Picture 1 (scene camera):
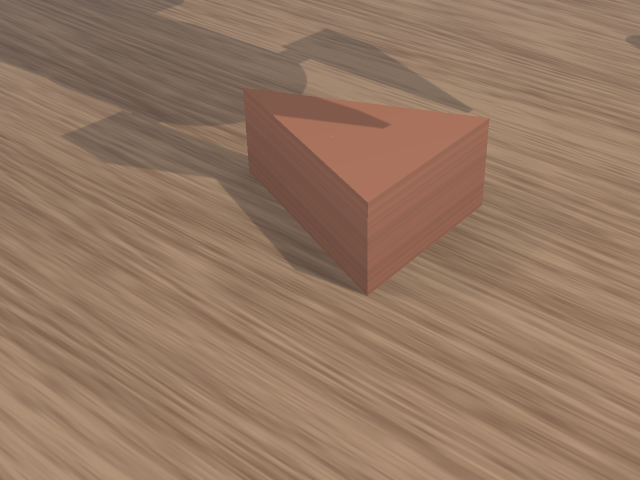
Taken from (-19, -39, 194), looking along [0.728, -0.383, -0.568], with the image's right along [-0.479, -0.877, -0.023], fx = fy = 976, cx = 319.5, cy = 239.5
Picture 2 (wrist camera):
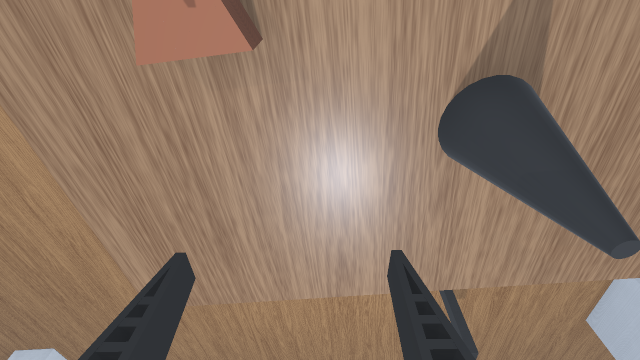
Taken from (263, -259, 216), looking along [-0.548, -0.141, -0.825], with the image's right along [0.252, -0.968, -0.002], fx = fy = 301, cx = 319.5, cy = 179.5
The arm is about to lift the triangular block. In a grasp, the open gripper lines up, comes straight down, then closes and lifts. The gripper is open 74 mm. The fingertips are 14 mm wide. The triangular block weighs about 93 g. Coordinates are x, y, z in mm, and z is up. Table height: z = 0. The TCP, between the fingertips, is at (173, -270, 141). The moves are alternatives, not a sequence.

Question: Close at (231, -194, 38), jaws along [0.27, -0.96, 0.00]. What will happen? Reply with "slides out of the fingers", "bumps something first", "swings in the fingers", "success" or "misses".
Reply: misses

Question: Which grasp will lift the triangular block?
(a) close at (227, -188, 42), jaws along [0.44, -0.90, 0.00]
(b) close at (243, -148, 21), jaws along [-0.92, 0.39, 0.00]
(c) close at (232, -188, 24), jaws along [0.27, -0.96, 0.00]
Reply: (c)

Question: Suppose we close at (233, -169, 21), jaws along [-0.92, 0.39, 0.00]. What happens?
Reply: A finger hits the triangular block on the way in.
